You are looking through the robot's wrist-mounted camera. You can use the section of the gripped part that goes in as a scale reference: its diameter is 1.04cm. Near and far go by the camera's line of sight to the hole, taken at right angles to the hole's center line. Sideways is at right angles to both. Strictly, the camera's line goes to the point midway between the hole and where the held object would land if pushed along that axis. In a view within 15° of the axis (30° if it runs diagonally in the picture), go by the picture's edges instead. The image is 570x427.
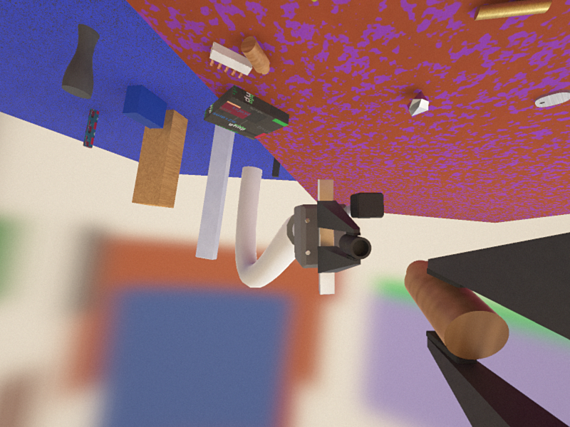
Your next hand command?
Tilt the gripped part's back end 18 degrees up in the image and 5 degrees away from the camera, pivoting on its tip. Move the gripped part 1 mm down in the image and 4 mm away from the camera. Then slide it straight in.
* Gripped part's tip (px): (418, 270)
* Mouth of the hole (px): (360, 248)
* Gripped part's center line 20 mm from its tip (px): (445, 301)
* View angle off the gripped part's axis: 36 degrees
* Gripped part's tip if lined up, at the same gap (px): (427, 275)
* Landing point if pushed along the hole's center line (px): (355, 245)
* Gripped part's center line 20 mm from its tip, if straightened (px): (459, 287)
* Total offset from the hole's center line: 4 mm
